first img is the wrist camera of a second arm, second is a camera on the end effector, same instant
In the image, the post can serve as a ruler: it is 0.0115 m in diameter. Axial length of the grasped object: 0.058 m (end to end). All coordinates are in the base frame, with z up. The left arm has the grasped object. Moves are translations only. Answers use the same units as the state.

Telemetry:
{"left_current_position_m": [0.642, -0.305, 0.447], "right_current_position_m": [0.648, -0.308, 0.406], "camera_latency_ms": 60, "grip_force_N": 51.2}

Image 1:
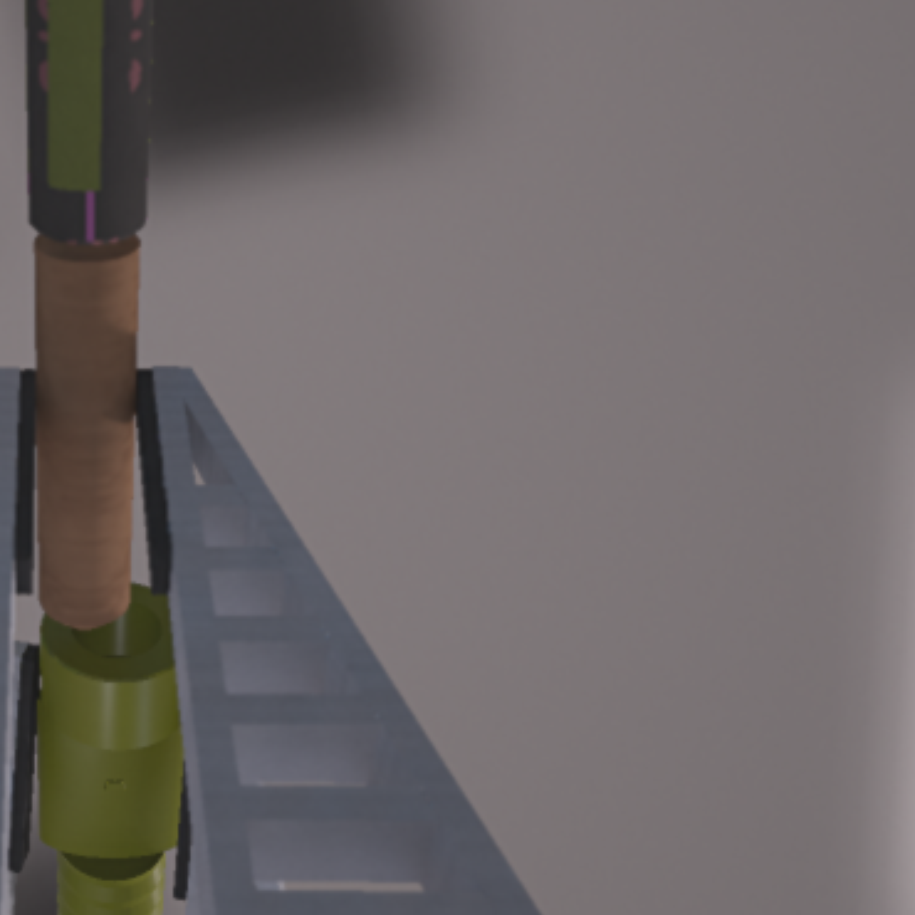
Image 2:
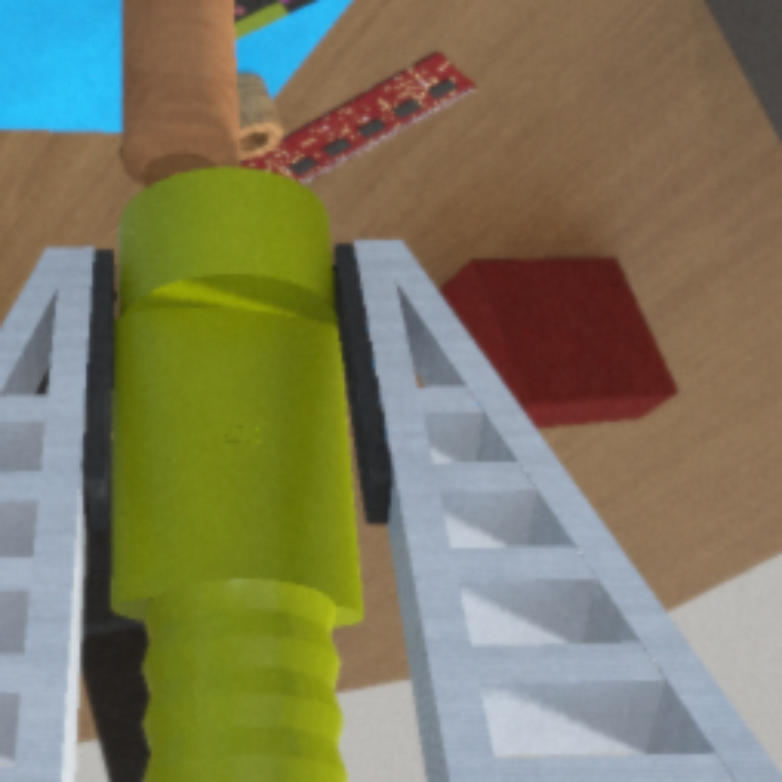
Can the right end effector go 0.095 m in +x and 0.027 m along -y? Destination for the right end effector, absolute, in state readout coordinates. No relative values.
[0.743, -0.335, 0.406]
